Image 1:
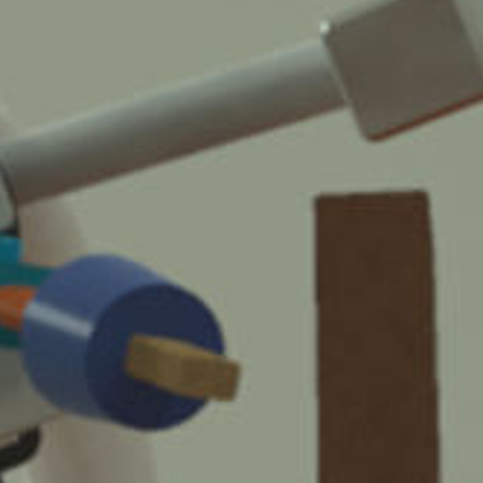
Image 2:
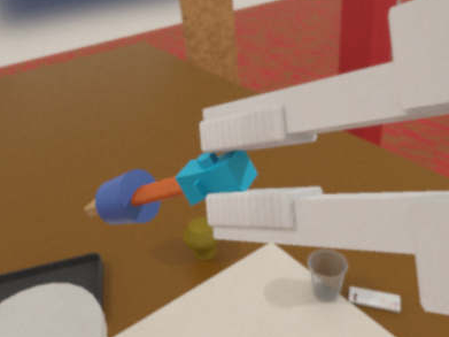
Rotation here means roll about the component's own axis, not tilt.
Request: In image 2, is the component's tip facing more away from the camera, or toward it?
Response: away
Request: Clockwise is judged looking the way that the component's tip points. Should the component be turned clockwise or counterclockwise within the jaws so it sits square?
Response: clockwise
